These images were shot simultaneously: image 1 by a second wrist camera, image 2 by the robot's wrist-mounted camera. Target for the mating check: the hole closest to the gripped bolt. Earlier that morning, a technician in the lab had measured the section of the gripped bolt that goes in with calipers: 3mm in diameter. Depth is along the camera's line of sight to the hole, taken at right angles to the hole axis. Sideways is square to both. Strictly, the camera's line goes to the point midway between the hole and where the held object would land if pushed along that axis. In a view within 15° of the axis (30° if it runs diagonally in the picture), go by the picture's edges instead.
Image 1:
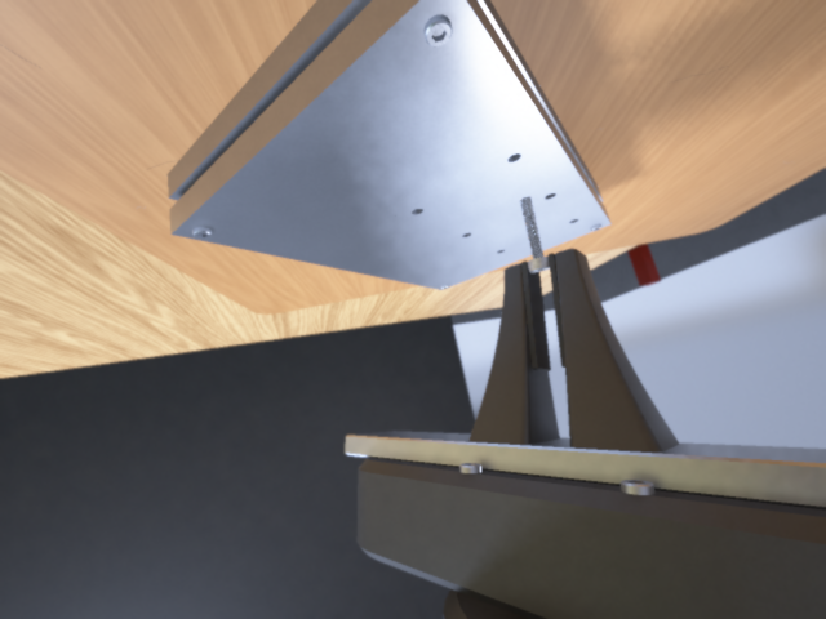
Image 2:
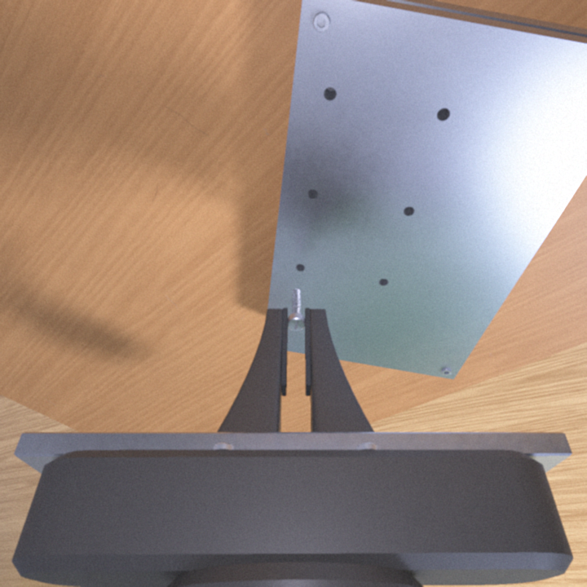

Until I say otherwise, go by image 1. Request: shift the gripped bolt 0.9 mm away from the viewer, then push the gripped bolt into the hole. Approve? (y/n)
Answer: No. Tilt the gripped bolt's tail end 4° to the right and 9° toward the viewer, pivoting on its tip. Then make that move, and push it straight in.
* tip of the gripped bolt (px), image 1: (525,198)
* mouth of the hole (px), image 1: (514,158)
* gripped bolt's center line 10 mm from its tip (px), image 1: (533,236)
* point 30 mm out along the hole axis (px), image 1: (546,264)
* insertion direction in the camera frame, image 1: [-0.20, -0.95, 0.23]
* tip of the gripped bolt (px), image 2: (296,291)
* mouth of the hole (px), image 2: (300,267)
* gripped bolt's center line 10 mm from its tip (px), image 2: (296,308)
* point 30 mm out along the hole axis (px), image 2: (290,325)
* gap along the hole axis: 12.3 mm
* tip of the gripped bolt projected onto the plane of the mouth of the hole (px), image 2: (300,269)
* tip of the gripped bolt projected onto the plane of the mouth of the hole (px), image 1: (512,157)
